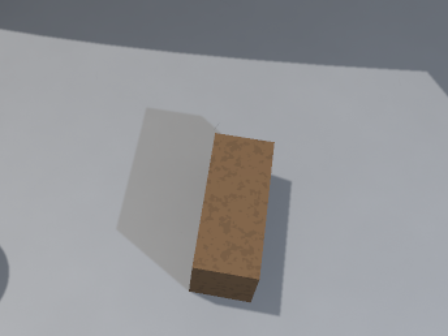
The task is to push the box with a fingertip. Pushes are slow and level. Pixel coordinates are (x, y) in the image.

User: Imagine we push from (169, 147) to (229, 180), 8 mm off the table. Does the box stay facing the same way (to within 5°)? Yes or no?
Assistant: No
